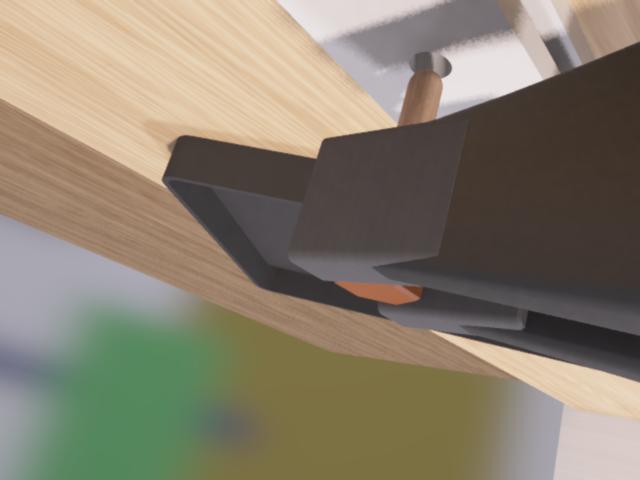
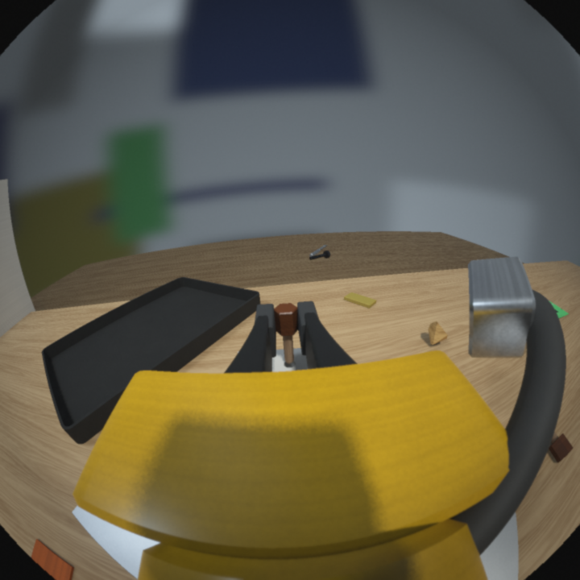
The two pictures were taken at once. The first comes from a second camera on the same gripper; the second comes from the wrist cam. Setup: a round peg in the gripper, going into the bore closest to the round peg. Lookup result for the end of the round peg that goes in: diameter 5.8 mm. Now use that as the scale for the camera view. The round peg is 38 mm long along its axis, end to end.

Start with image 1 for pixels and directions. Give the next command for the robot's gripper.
It's lined up and straight, so push it straight in.
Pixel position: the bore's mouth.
(430, 66)
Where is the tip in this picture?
(428, 73)
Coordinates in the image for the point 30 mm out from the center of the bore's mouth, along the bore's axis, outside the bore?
(388, 230)
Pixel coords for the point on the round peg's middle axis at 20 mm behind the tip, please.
(402, 180)
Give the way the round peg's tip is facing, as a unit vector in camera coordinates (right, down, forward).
[0.26, -0.92, 0.29]
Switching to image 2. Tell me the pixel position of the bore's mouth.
(289, 363)
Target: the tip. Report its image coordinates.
(289, 362)
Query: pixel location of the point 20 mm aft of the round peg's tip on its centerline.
(287, 336)
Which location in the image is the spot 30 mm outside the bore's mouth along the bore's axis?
(286, 323)
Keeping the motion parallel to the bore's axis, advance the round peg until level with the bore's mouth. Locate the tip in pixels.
(289, 364)
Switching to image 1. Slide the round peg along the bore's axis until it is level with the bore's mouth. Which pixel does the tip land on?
(430, 66)
